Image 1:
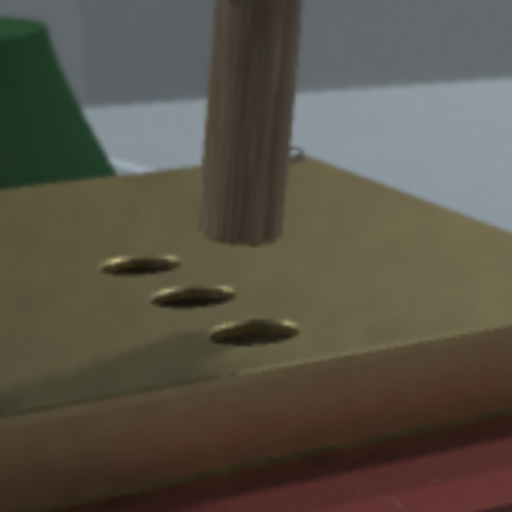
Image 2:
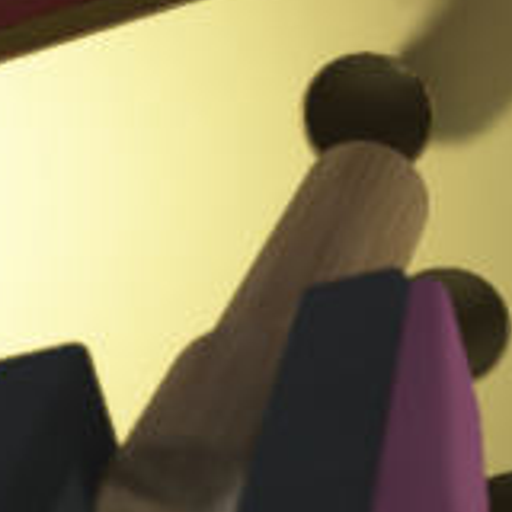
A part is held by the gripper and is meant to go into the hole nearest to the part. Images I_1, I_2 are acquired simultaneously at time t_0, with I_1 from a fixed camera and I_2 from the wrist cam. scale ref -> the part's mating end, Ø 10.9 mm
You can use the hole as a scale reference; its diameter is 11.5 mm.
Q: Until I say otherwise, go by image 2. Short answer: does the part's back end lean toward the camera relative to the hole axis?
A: No

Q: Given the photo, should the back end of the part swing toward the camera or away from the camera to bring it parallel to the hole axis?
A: Toward

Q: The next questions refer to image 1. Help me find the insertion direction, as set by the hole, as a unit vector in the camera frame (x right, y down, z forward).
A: [0.02, 0.98, 0.22]

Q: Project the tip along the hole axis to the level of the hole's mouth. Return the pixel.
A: [244, 327]

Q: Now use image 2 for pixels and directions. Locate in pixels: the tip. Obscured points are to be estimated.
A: [367, 196]

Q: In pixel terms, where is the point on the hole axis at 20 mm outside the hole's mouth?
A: [345, 204]

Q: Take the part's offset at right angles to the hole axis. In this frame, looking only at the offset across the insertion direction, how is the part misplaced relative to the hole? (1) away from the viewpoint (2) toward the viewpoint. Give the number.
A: 1

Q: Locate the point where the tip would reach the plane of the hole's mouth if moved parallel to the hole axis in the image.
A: [378, 146]

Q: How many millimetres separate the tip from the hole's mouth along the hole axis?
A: 11.6 mm

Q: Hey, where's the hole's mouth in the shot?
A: [367, 116]

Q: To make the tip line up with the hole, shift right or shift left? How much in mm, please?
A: Left, 1.6 mm

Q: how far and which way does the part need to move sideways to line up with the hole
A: 1.6 mm left

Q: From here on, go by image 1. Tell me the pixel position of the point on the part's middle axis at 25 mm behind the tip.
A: [255, 45]

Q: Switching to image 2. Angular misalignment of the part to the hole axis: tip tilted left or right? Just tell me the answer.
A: Right

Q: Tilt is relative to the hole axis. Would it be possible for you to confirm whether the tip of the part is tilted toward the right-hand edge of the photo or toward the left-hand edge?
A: It is tilted toward the right-hand edge.

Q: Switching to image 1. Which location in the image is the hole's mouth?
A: [253, 332]

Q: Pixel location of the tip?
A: [239, 239]

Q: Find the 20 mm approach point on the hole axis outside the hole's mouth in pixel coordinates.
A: [245, 179]

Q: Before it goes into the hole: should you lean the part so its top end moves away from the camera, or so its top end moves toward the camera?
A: toward

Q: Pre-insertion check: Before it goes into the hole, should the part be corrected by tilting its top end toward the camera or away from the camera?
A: Its top end should be tilted 3.3° toward the camera.
